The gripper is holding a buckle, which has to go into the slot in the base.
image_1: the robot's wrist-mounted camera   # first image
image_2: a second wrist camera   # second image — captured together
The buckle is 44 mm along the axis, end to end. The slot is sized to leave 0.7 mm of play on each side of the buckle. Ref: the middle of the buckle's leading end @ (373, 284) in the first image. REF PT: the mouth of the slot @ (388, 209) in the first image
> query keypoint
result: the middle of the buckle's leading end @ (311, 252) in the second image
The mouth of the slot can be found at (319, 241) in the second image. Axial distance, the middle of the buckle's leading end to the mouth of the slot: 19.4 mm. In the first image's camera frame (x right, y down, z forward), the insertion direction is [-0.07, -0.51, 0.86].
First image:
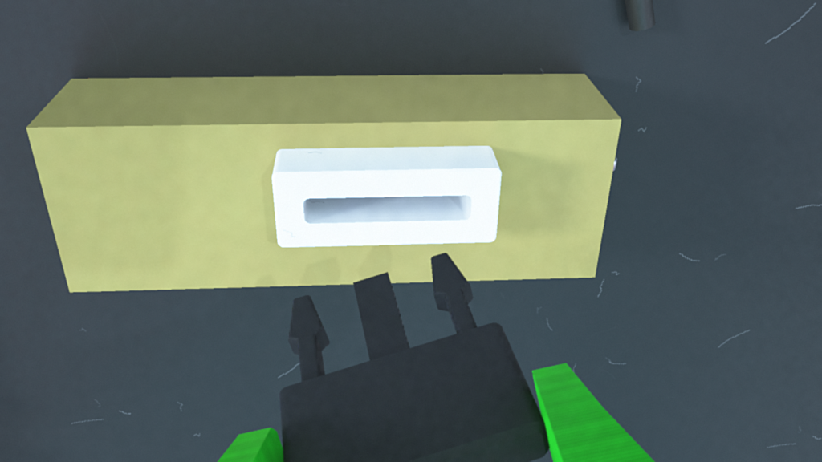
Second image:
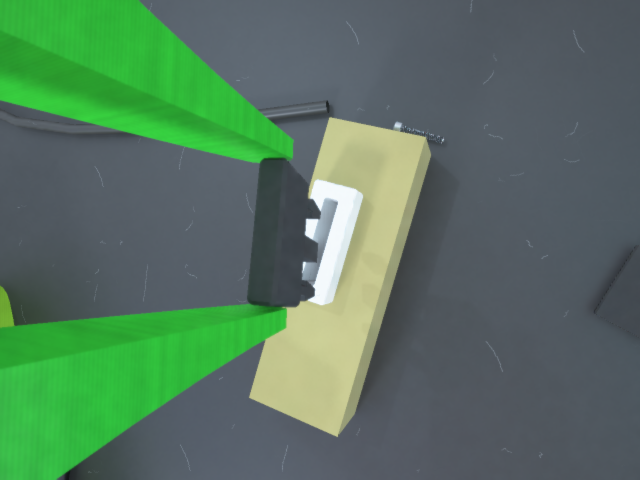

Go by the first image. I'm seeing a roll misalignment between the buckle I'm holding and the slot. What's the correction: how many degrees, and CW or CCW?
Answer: 14° CW
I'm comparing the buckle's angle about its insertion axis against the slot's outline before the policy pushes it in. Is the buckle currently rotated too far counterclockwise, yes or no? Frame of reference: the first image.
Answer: Yes.
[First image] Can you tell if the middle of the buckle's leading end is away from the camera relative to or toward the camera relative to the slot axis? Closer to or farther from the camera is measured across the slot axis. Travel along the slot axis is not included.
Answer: away
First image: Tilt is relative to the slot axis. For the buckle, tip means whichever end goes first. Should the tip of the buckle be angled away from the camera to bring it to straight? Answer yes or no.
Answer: yes
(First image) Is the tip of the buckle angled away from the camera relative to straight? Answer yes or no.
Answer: no
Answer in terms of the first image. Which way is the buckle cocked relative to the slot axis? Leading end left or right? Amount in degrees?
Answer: left, 7 degrees
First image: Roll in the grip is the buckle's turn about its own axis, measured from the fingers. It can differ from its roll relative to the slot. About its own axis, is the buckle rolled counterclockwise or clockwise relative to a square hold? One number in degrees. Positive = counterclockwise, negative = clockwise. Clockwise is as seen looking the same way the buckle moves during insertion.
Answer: 0
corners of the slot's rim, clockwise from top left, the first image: (302, 198), (472, 194), (470, 220), (304, 223)
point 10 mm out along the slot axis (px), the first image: (390, 235)
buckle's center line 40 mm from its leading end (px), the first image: (416, 459)
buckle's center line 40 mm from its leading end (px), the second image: (271, 231)
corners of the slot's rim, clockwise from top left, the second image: (324, 196), (339, 200), (314, 286), (300, 282)
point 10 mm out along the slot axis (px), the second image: (310, 240)
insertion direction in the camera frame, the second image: [0.31, 0.05, 0.95]
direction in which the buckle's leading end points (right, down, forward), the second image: [0.23, 0.16, 0.96]
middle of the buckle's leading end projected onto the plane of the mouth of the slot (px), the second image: (328, 254)
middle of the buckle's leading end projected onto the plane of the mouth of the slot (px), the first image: (370, 230)
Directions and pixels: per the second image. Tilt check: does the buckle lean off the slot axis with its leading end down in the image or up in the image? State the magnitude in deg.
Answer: down, 6 degrees
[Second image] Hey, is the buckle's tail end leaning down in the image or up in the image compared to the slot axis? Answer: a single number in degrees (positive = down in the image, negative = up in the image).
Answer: -6
